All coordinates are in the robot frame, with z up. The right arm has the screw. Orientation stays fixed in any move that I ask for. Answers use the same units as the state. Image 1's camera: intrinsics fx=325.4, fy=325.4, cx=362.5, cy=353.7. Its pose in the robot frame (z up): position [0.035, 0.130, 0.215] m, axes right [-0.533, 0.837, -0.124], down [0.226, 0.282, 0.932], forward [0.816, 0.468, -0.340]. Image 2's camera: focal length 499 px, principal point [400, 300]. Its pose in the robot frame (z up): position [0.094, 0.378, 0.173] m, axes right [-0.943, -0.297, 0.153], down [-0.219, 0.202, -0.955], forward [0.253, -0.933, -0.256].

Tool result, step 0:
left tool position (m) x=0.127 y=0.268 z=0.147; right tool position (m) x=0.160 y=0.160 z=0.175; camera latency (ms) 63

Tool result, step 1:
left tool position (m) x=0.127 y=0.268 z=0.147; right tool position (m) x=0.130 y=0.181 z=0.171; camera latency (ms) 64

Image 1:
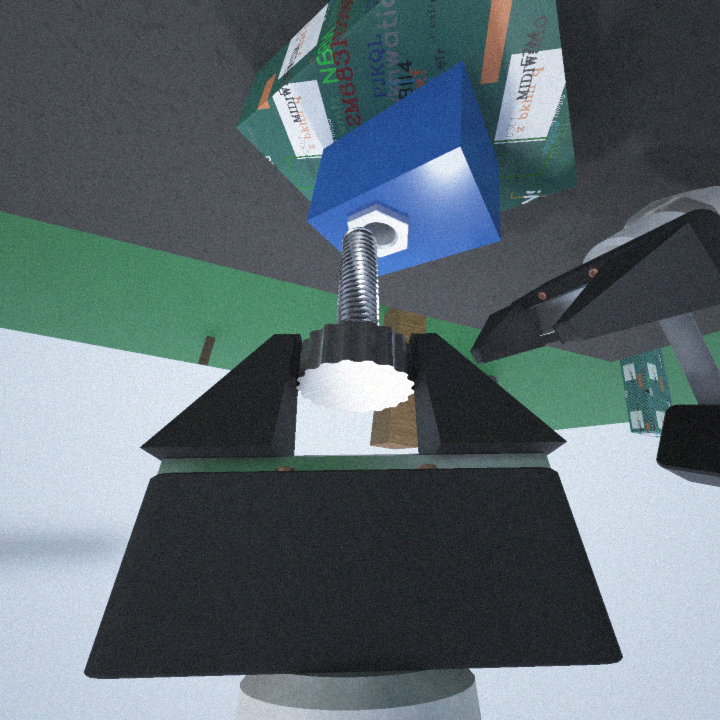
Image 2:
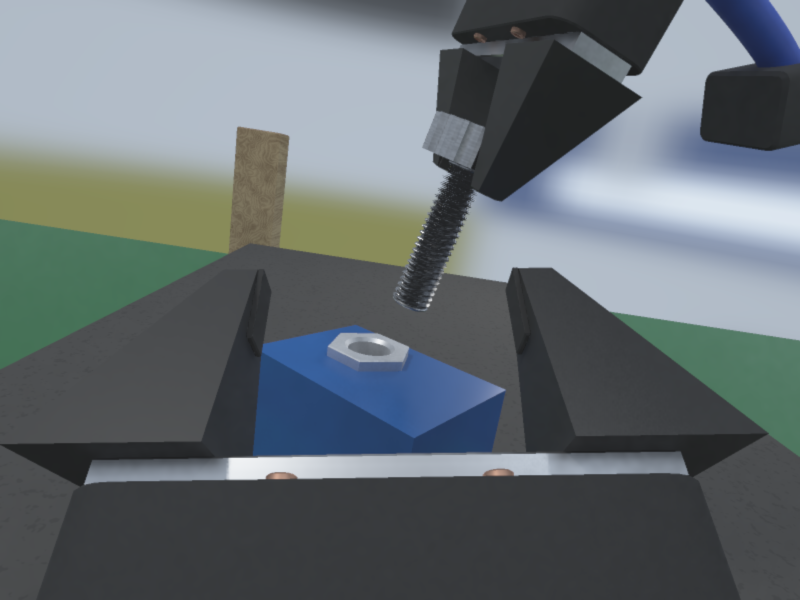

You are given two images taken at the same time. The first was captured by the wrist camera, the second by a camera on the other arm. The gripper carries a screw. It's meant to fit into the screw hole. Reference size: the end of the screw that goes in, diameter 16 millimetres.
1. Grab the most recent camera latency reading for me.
64 ms
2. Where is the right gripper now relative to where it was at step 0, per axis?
x=-0.030 y=0.021 z=-0.004
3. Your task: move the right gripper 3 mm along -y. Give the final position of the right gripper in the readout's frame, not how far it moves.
x=0.130 y=0.178 z=0.171
